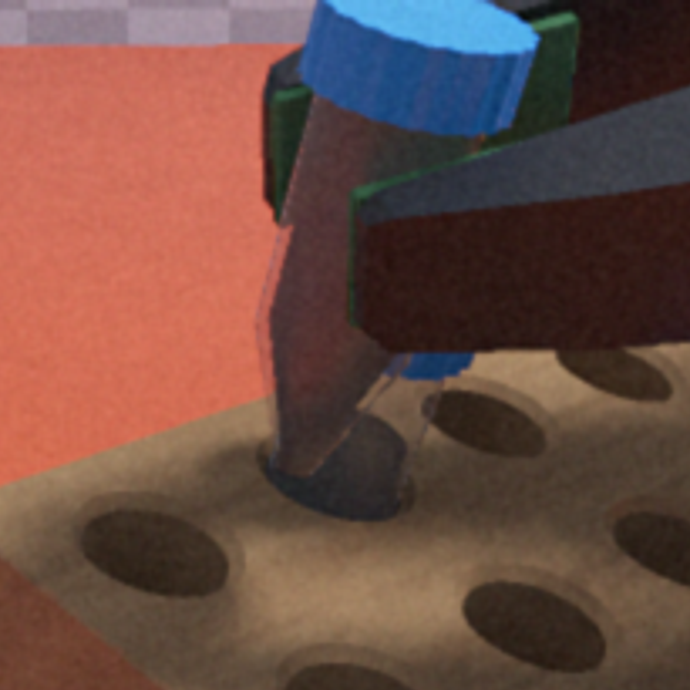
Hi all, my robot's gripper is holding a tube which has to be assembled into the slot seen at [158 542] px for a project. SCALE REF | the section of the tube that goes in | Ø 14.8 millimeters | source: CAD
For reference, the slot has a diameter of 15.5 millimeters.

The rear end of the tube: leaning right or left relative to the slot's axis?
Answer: Left
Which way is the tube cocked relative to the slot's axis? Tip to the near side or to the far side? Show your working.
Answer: If it were straight, the tube would be seen about 61° from end-on
It's seen about 64° from end-on
Its rear end leans 64 - 61 = 3° to the far side, so its tip points to the near side
So: Near side
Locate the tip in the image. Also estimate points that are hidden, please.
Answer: (294, 466)
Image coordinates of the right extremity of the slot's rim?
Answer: (232, 565)
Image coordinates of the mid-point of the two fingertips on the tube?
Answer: (310, 211)
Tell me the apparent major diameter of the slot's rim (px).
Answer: 153
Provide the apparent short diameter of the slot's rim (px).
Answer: 84
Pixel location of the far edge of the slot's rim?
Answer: (172, 504)
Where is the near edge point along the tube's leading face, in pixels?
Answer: (292, 475)
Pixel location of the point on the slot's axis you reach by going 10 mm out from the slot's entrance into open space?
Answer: (183, 458)
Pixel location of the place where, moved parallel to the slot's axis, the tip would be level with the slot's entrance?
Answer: (259, 567)
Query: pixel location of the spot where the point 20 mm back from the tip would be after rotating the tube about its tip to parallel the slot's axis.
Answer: (359, 278)
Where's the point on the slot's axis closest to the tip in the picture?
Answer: (189, 440)
